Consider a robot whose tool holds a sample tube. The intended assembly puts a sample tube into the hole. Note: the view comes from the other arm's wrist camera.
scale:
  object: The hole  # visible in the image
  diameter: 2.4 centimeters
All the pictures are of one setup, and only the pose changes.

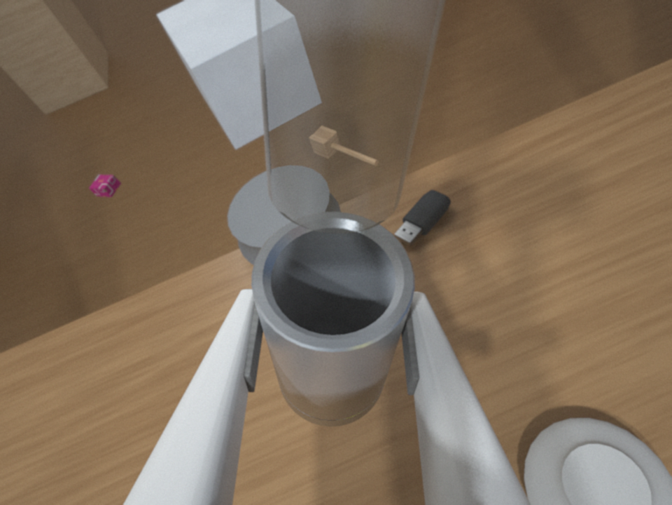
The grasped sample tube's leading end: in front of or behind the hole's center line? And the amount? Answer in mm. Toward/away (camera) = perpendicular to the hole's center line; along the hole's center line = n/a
3 mm behind

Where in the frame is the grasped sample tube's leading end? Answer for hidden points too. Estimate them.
(334, 191)

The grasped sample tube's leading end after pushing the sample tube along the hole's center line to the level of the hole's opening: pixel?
(333, 262)

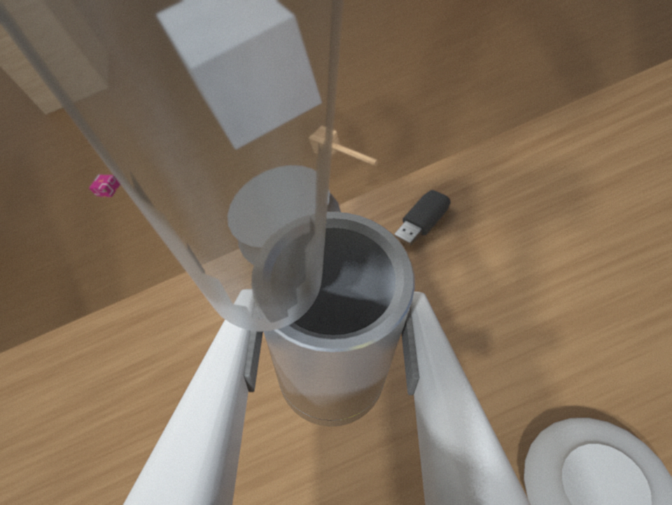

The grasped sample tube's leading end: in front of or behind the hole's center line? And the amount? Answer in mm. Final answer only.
2 mm in front

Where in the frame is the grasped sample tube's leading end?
(264, 275)

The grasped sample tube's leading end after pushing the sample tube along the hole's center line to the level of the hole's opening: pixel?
(267, 287)

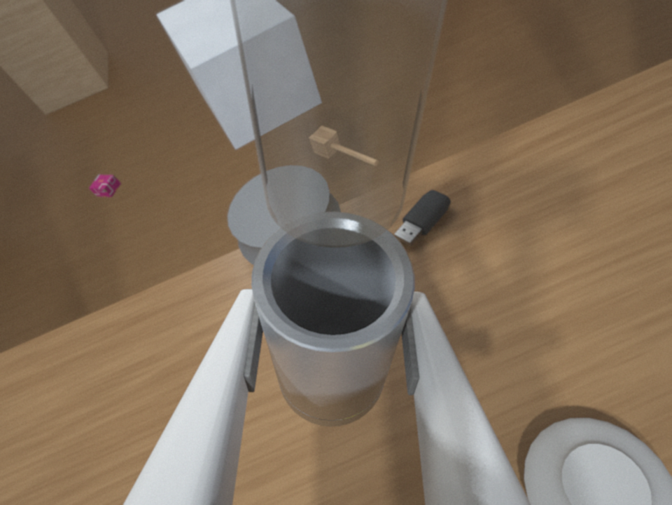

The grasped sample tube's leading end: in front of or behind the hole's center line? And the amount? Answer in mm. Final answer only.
0 mm

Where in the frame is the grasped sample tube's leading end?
(334, 195)

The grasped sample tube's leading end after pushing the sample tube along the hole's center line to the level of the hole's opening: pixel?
(333, 273)

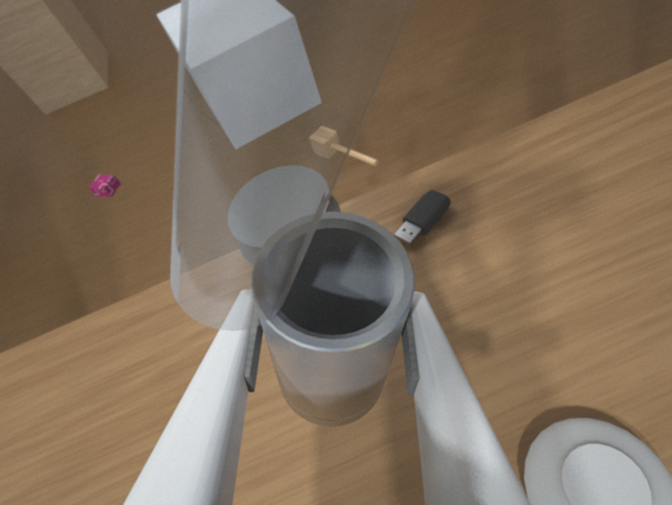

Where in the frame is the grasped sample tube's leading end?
(231, 281)

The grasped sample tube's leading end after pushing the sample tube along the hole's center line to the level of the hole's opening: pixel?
(234, 289)

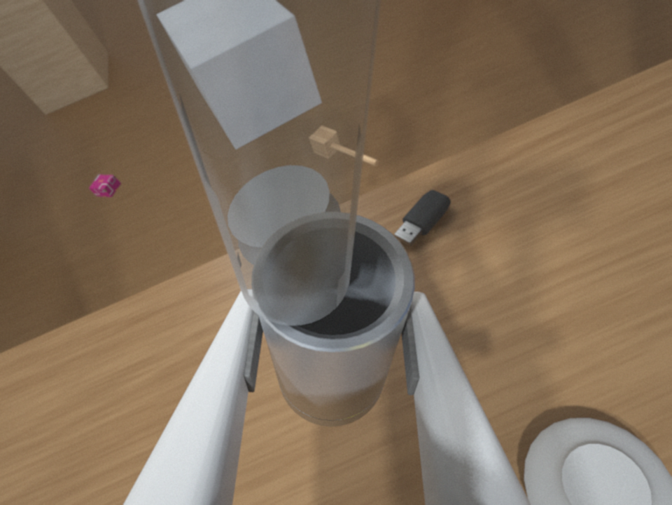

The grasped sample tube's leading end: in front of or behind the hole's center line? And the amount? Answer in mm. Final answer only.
1 mm in front

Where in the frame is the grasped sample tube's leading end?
(295, 276)

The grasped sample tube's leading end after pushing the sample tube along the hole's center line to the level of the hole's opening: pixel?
(295, 278)
